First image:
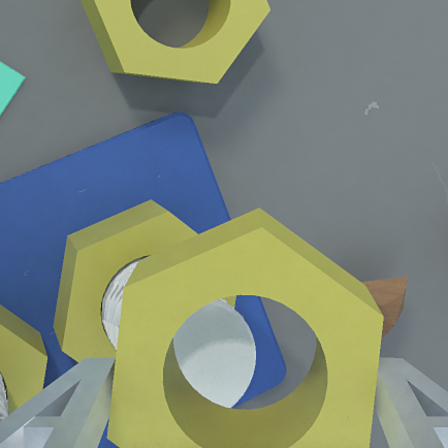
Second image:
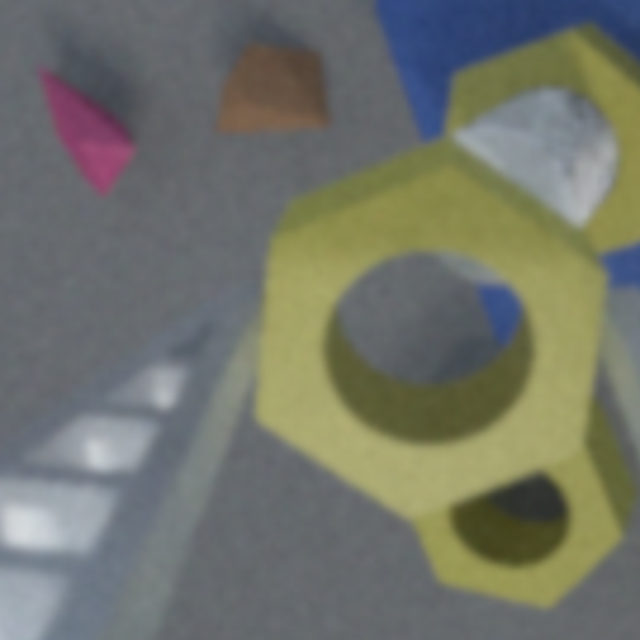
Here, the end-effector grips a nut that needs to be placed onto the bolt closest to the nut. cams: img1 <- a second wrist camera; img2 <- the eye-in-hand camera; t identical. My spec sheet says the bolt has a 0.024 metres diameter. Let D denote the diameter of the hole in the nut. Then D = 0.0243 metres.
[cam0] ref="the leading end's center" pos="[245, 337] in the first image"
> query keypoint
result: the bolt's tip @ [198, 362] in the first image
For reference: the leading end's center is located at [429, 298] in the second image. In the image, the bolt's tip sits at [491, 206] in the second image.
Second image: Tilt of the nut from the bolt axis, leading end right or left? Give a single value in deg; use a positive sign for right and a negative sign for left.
-17
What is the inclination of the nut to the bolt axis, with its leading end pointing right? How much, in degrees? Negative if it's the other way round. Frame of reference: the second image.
-17
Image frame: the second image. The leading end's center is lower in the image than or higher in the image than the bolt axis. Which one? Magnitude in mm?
lower, 9 mm
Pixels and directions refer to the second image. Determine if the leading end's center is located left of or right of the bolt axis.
left
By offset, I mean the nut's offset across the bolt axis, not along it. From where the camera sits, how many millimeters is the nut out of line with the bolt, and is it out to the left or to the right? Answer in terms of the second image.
4 mm, to the left
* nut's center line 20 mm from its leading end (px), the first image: [245, 376]
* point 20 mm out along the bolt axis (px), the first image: [228, 398]
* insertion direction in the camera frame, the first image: [-0.29, -0.01, 0.96]
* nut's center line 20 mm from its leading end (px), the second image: [429, 349]
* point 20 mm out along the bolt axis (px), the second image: [451, 239]
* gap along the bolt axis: 17 mm
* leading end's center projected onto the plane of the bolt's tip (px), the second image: [465, 265]
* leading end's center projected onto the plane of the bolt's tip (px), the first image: [217, 312]
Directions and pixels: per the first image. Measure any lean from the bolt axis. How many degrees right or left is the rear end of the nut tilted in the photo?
17° left.
